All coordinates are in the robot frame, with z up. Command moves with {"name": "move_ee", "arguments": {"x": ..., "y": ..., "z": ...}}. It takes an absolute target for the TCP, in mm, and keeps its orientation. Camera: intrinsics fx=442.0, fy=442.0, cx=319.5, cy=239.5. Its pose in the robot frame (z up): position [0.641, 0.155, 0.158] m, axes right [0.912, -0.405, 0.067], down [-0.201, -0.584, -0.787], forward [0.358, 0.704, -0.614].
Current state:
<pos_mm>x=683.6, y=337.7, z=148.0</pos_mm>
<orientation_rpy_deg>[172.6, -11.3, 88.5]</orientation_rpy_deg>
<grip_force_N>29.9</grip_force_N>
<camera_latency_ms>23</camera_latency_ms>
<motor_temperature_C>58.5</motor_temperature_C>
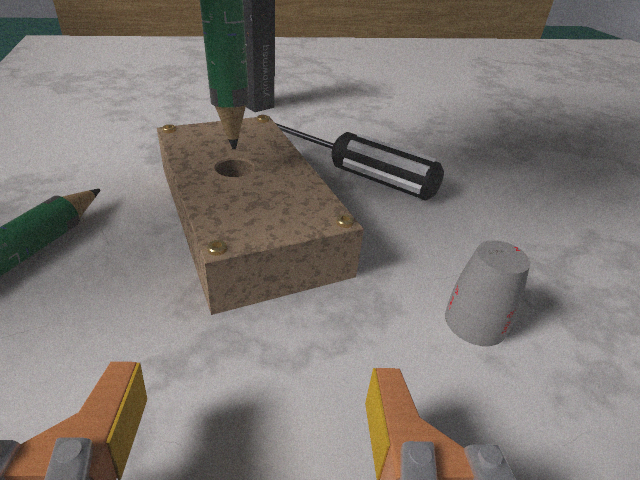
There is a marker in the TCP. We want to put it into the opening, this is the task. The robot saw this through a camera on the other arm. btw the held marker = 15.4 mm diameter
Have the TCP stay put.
{"name": "move_ee", "arguments": {"x": 683.6, "y": 337.7, "z": 148.0}}

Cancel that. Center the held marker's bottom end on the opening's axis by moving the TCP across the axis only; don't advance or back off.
{"name": "move_ee", "arguments": {"x": 684.1, "y": 340.7, "z": 148.0}}
